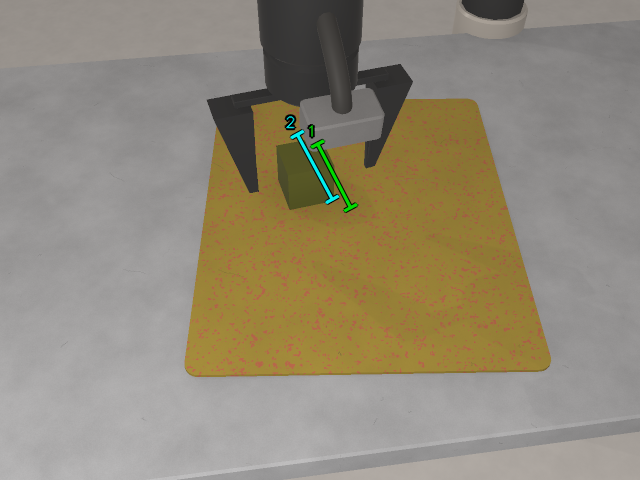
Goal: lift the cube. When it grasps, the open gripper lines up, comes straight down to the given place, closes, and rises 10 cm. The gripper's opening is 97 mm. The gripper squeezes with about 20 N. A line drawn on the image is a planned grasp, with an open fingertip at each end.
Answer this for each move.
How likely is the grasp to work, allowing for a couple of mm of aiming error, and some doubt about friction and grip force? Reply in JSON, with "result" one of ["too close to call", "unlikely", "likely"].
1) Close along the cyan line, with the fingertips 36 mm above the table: {"result": "likely"}
